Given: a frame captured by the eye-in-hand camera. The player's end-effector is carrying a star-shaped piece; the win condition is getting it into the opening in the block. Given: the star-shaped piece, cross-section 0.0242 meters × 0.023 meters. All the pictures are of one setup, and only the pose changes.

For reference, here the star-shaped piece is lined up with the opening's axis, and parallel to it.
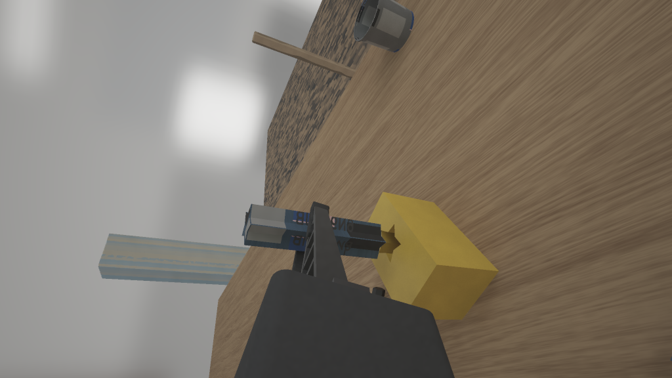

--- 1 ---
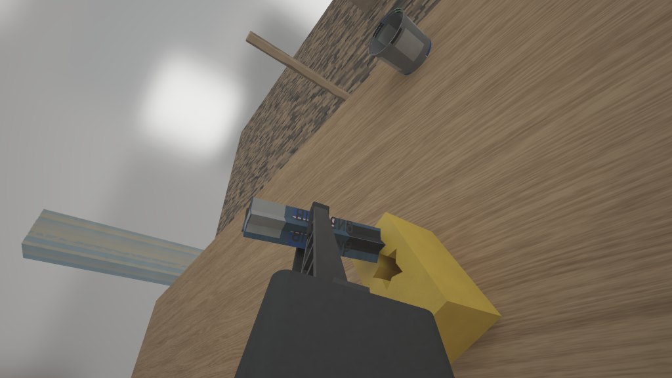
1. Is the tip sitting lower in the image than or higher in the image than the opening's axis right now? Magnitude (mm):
Higher, 11.5 mm
